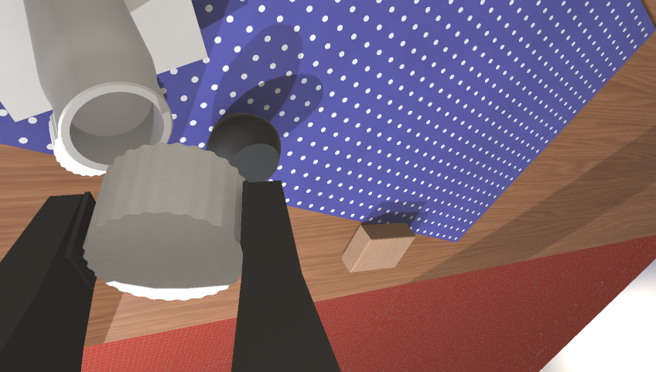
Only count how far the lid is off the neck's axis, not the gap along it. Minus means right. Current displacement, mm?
-6.6 mm
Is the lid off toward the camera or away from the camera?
away from the camera
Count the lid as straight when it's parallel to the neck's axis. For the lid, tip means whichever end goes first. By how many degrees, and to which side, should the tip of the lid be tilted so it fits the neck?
22° to the left
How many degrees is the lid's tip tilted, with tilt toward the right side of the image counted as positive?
22°
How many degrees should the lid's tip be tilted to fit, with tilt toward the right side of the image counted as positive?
-22°
